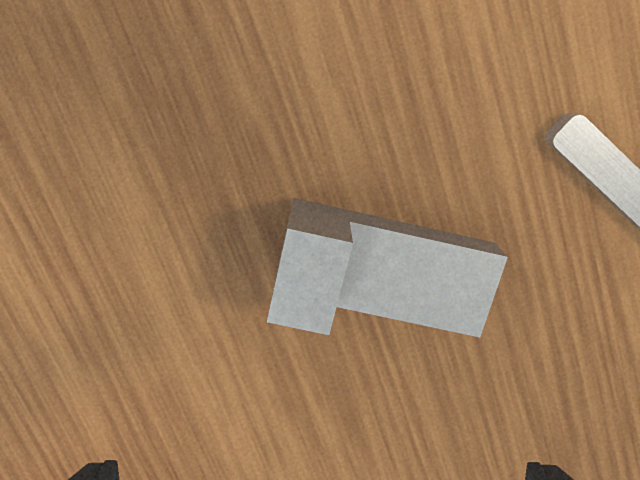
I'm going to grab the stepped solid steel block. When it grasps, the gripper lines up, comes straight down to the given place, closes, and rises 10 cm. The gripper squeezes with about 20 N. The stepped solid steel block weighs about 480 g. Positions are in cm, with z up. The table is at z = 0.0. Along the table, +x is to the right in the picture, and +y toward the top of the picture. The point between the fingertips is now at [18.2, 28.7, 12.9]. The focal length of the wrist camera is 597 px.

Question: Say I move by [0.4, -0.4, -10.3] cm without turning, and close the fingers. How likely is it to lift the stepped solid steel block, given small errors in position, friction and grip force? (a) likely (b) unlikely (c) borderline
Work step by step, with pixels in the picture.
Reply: Open fingertips: [227, 285] and [439, 286]
Their height above the table: 2.6 cm
Way in: clear.
The fingers overlap it by 1.5 cm from their tips.
Width at the pads: 2.2 cm
Once gripped, the pads press on it about 10° from head-on.
Weight: about 480 g
Center of mass: [366, 268], 2.3 cm horizontally from the middle of where it's gripped
The pads can hold that.
Answer: a

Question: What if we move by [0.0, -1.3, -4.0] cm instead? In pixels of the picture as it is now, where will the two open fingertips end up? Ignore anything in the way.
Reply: [176, 412] and [468, 413]

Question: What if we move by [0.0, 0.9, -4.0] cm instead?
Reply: [169, 334] and [474, 335]
